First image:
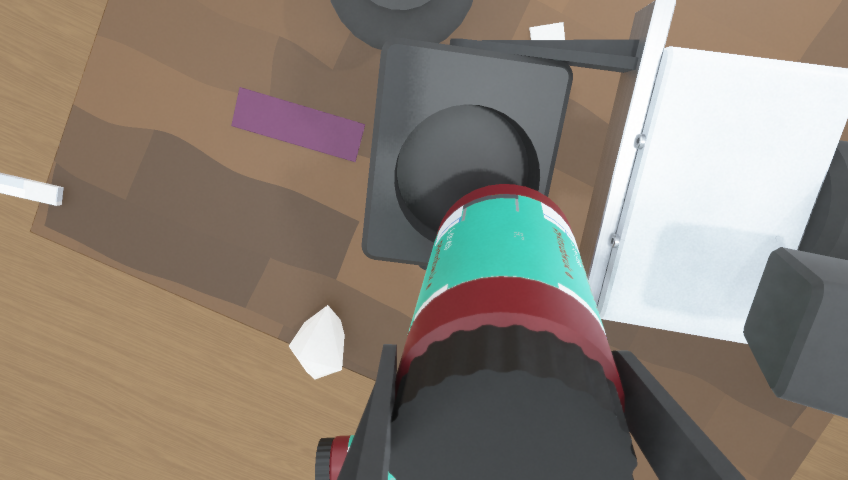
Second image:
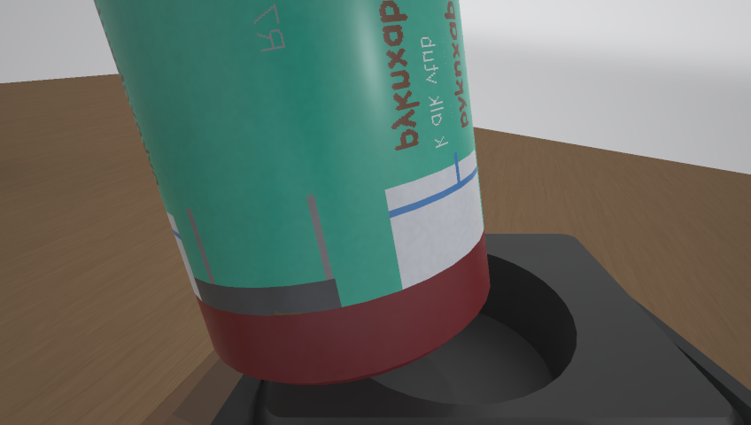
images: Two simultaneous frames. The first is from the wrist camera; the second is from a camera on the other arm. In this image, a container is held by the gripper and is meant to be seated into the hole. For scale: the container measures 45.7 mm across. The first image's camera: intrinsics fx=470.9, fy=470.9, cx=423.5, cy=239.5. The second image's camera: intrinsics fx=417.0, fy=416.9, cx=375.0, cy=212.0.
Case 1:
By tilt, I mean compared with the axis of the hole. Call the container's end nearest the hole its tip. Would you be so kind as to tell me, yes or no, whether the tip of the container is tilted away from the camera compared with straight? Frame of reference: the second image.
No
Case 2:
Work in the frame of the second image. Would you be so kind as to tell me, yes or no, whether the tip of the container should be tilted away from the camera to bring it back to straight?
Yes
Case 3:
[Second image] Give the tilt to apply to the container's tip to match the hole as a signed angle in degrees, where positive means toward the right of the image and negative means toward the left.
-11°
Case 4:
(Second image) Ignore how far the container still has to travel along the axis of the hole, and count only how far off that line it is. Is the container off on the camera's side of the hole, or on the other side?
the camera's side
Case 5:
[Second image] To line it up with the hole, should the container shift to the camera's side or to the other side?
the other side
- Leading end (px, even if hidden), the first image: (503, 245)
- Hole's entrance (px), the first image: (467, 180)
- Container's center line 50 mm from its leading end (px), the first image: (504, 335)
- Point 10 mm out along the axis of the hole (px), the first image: (469, 185)
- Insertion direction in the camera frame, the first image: [0.00, -0.28, 0.96]
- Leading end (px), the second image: (353, 299)
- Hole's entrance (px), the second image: (445, 304)
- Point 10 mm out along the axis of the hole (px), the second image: (448, 264)
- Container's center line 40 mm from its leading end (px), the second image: (298, 53)
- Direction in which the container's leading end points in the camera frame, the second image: [0.18, 0.94, 0.29]
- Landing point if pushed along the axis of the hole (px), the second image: (354, 353)
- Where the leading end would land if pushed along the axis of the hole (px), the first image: (497, 236)
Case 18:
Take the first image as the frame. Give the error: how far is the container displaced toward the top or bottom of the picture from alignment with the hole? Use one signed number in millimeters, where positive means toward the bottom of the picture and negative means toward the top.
+20.5 mm
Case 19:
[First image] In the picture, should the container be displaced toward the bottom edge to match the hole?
No
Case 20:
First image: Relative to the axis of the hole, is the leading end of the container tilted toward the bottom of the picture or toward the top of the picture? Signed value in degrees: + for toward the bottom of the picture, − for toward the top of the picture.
-9
